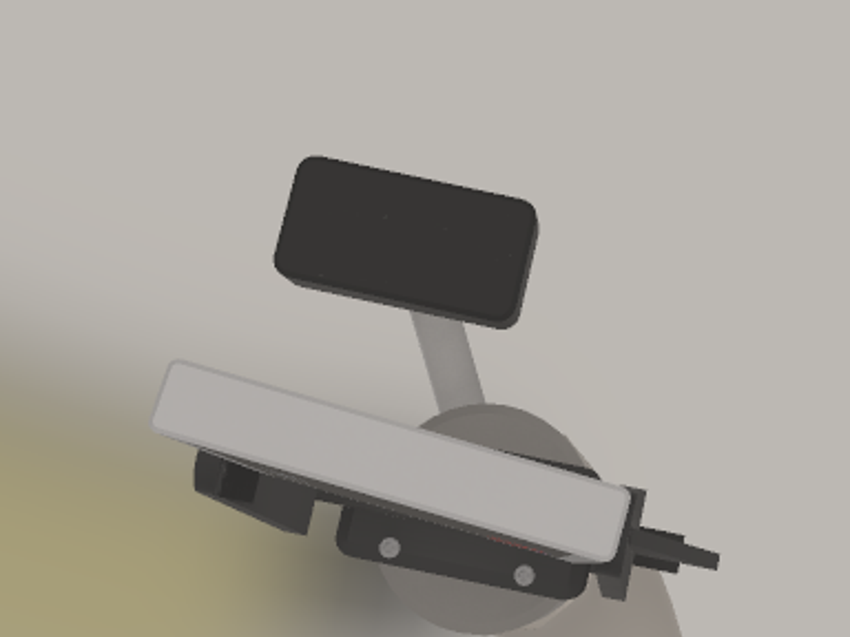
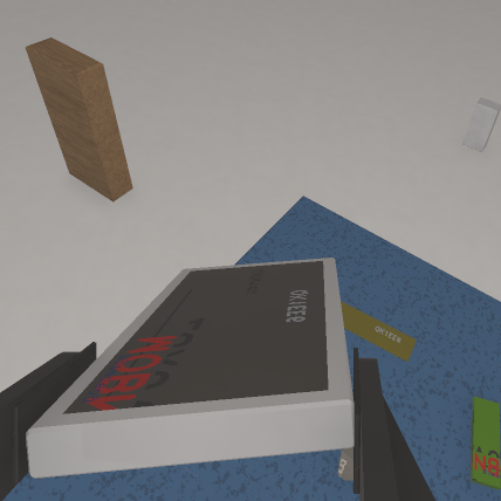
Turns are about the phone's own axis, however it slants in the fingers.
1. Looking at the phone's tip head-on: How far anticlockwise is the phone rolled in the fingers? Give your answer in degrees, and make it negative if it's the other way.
-4.3
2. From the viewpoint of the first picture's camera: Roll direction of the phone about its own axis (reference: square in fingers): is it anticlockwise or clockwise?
clockwise
